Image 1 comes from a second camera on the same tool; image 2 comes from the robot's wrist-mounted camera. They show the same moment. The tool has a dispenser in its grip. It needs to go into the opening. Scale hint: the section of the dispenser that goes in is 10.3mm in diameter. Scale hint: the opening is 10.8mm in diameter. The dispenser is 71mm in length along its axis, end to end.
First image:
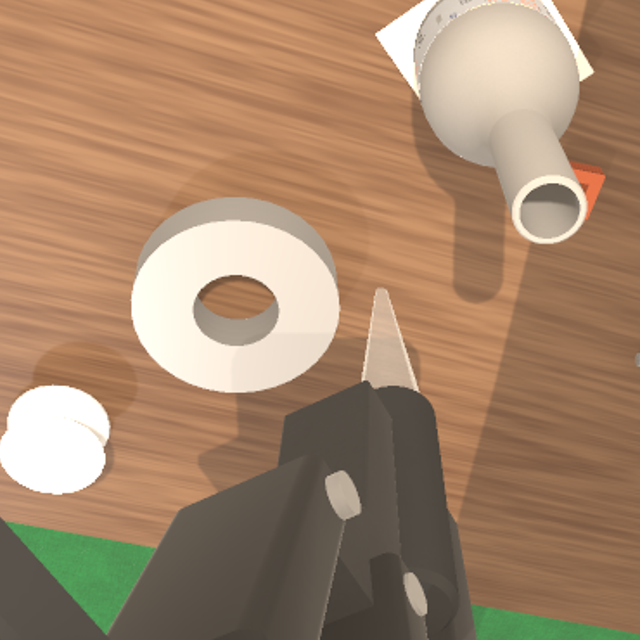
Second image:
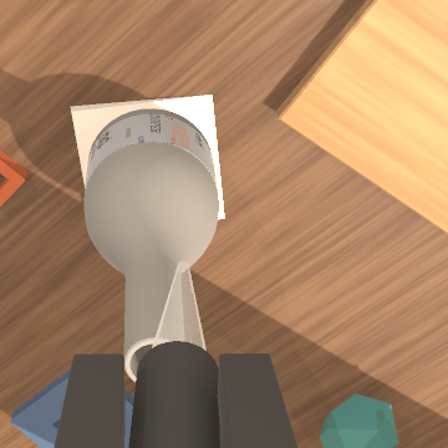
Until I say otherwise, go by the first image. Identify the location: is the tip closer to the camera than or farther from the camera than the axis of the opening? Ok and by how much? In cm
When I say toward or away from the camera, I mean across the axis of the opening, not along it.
Farther, 0.23 cm
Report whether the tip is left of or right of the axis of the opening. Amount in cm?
Left, 3.17 cm
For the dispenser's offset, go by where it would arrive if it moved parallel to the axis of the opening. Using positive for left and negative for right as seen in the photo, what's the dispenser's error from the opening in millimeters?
+31.7 mm
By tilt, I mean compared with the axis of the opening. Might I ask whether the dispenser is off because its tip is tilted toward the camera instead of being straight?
Yes
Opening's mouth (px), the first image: (549, 211)
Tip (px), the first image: (381, 292)
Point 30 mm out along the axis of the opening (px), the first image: (582, 292)
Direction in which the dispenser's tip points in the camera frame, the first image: [-0.02, -0.56, 0.83]
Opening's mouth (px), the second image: (155, 364)
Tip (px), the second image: (183, 265)
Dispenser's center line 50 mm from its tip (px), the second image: (174, 435)
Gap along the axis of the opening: 1.12 cm
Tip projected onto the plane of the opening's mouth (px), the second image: (181, 236)
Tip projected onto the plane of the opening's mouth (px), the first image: (379, 263)
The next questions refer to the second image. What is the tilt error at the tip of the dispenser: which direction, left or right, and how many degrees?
Right, 4°
